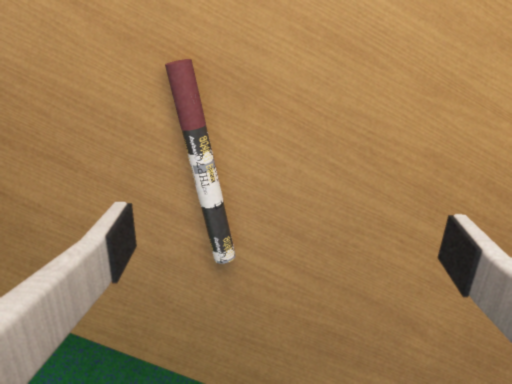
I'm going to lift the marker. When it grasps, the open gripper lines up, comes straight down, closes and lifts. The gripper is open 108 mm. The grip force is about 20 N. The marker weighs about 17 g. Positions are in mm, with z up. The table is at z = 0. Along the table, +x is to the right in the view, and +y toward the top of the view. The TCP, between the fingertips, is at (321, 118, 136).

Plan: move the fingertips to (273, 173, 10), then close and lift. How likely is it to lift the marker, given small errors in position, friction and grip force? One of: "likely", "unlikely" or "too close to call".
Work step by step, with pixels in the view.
Open fingertips: (104, 30) and (292, 36)
Their height above the table: 10 mm
Way in: clear.
Between the pads: nothing. They close 6 mm to the side of it.
Answer: unlikely

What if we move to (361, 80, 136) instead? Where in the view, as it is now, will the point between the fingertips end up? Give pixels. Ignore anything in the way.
(388, 316)

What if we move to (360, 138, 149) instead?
(422, 196)

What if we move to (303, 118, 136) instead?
(235, 229)

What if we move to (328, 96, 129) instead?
(302, 271)

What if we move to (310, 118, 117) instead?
(256, 207)

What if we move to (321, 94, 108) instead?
(283, 245)

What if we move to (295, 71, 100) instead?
(228, 277)
